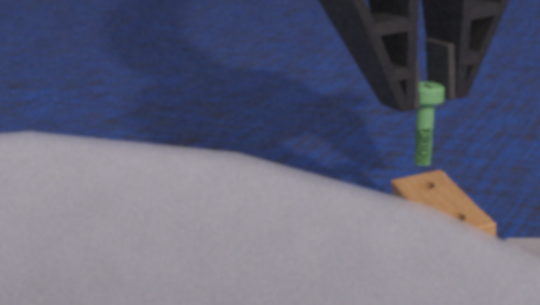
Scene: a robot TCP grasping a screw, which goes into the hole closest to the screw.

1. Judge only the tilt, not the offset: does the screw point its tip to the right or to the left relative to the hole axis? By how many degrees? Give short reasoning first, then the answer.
Tip at [422, 163]
20 mm back along its center line: [425, 103]
If it were straight, that would be at [418, 105]
The difference has a component of 7.2 px to the right
At about 3.09 px/mm, that's 7.2 / 3.09 = 2.3 mm
Its tail end leans asin(2.3 / 20) = 7° that way, so its tip points to the left
So: left, 7°

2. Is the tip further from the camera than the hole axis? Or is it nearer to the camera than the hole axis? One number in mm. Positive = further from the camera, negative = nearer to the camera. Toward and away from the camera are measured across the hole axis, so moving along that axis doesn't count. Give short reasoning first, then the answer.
Tip at [422, 163], hole at [424, 185]
Gap along the axis ≈ 6.0 mm
Pushed straight in, it lands at [423, 179]
Its miss has a component of 6.6 px further from the camera
Scale that way ≈ 1.24 px/mm
Offset = 6.6 / 1.24 = 5.3 mm
So: 5.3

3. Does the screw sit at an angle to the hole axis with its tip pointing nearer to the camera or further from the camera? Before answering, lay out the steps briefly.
Tip at [422, 163]
20 mm back along its center line: [425, 103]
If it were straight, that would be at [418, 105]
The difference has a component of 1.6 px further from the camera
At about 1.0 px/mm, that's 1.6 / 1.0 = 1.6 mm
Its tail end leans asin(1.6 / 20) = 5° that way, so its tip points nearer to the camera
So: nearer
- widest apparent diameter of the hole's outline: 20 px
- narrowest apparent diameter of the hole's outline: 9 px
